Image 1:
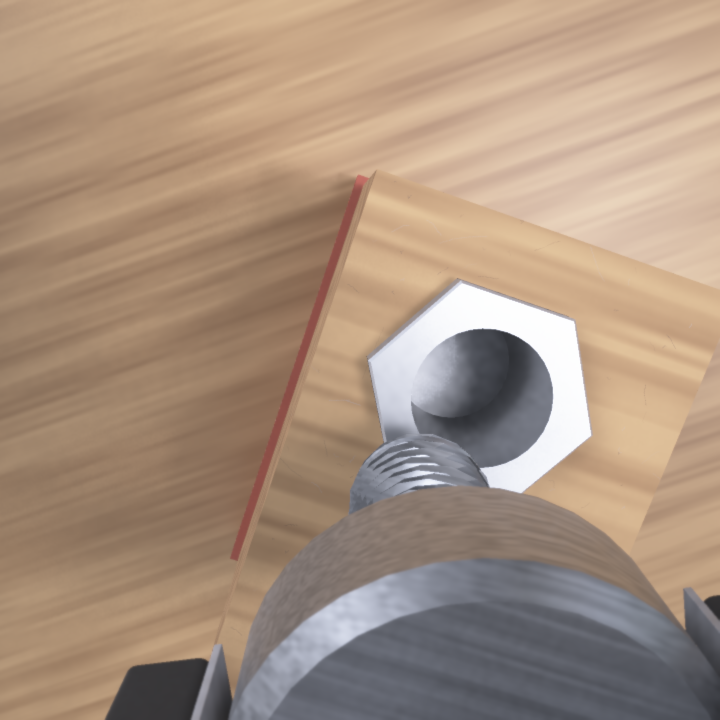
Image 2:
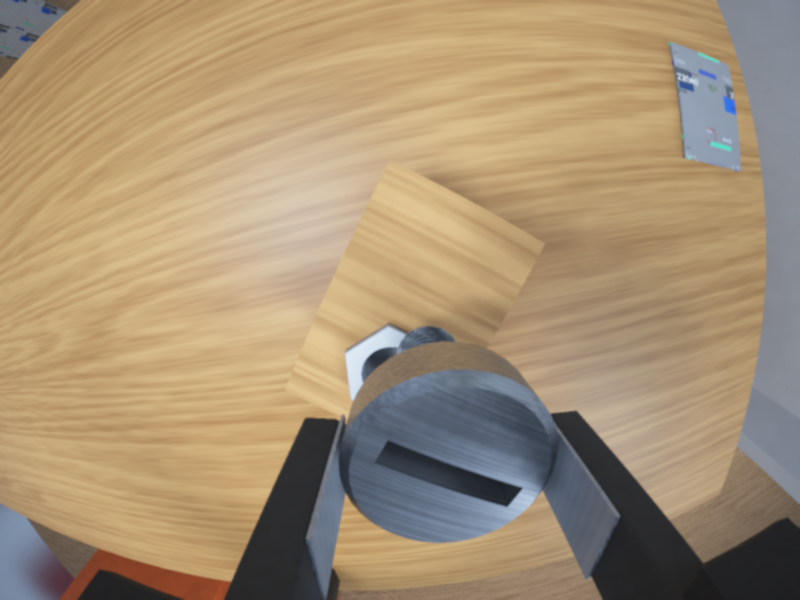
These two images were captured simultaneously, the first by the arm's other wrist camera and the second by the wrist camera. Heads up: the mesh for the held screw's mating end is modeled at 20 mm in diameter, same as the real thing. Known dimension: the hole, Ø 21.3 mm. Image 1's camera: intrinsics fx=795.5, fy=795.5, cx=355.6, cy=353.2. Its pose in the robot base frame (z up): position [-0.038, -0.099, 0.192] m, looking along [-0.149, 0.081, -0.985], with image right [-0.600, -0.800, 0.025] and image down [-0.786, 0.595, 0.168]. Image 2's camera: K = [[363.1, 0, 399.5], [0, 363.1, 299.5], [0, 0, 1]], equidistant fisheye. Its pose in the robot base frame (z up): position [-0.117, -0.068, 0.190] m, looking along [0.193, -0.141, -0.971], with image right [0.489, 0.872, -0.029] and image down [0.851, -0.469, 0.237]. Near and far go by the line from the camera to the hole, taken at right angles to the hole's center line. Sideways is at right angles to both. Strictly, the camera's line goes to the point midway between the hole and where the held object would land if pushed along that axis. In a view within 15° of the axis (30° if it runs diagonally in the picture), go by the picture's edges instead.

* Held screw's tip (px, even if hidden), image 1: (419, 497)
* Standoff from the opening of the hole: 0.77 cm
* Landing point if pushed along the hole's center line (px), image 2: (426, 345)
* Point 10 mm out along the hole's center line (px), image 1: (495, 415)
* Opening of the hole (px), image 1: (482, 399)
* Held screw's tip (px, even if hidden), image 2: (427, 354)
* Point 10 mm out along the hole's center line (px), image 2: (390, 389)
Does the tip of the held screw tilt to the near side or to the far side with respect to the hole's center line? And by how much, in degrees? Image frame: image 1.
Near side, 1 deg
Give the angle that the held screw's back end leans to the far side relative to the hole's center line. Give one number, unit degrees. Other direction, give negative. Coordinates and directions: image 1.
1
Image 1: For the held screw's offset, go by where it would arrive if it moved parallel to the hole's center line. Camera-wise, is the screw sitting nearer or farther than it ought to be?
farther
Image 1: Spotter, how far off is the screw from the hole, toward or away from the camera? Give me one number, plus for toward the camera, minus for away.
-6.6 mm
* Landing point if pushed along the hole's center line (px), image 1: (413, 480)
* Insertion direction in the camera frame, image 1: [-0.02, -0.17, 0.99]
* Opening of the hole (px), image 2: (392, 375)
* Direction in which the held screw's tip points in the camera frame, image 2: [0.00, -0.20, 0.98]
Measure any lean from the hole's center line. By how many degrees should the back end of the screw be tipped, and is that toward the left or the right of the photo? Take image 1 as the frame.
2°, toward the right.
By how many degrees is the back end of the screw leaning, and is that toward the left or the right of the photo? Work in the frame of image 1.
2°, toward the left.
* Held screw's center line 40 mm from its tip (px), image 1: (452, 663)
